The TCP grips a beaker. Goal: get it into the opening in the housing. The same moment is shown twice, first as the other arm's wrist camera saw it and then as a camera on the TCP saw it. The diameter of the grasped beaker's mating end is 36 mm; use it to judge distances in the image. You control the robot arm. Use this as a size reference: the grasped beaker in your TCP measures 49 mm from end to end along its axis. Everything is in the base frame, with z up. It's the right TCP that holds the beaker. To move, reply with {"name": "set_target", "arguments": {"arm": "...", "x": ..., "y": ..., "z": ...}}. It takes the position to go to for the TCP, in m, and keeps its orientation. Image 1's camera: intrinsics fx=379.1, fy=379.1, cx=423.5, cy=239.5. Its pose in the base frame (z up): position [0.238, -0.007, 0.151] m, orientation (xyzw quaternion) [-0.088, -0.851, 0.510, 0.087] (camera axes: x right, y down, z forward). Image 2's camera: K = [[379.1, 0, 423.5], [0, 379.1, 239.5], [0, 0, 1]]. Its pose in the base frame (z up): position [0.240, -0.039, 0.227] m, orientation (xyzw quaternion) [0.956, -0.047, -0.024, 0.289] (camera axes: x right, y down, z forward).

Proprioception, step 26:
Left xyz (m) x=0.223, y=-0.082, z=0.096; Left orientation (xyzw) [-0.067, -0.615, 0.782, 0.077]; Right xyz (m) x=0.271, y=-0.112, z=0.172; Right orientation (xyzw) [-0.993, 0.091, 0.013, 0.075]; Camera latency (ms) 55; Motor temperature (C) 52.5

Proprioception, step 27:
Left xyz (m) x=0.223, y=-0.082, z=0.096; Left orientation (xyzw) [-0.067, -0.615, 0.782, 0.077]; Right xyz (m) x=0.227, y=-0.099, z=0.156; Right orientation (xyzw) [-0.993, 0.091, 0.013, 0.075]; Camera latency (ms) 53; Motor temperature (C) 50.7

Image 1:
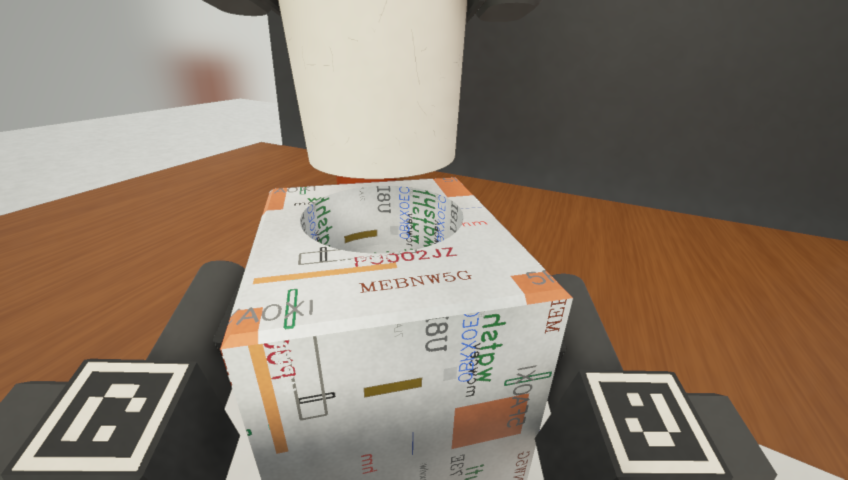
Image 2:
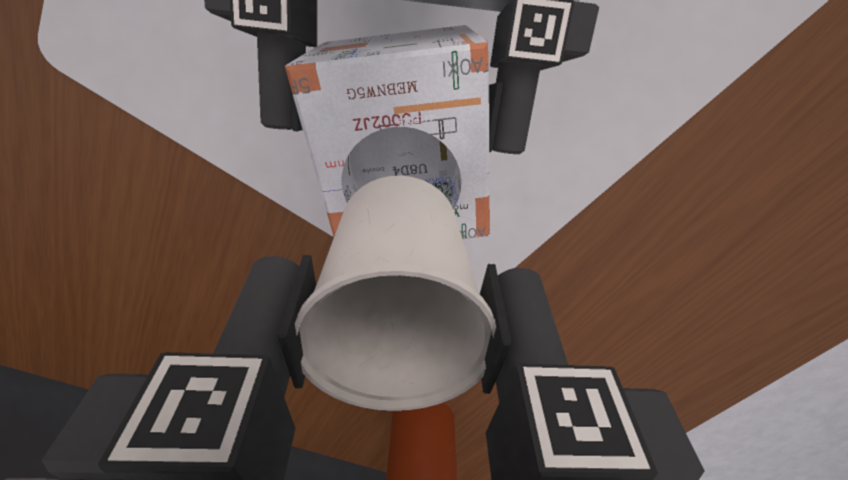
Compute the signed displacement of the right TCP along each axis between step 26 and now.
x=-0.044, y=0.013, z=-0.016
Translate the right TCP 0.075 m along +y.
{"name": "set_target", "arguments": {"arm": "right", "x": 0.227, "y": -0.024, "z": 0.156}}
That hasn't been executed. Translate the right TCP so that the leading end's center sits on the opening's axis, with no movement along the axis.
{"name": "set_target", "arguments": {"arm": "right", "x": 0.229, "y": -0.090, "z": 0.156}}
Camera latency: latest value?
53 ms
